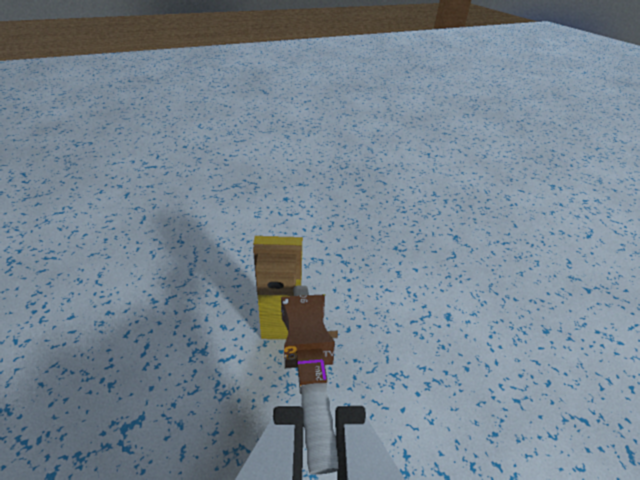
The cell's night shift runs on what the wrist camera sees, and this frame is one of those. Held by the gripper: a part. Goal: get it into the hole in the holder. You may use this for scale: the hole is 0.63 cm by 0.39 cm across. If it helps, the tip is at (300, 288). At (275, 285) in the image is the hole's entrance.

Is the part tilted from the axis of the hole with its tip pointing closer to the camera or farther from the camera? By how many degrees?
farther, 7°
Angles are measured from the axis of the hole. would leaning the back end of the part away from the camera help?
yes
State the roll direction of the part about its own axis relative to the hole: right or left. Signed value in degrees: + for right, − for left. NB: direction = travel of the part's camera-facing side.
-1
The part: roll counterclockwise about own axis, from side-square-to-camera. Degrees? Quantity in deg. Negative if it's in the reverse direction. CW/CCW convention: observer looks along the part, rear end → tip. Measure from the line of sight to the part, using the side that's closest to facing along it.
-6
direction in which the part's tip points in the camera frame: [-0.13, -0.55, 0.83]
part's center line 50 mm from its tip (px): (316, 407)
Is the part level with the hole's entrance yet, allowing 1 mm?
yes
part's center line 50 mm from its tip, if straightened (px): (295, 420)
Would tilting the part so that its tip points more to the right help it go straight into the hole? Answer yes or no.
yes
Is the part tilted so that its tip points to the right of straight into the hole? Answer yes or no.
no
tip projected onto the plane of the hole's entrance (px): (300, 287)
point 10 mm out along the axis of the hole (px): (273, 305)
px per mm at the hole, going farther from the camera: 1.8
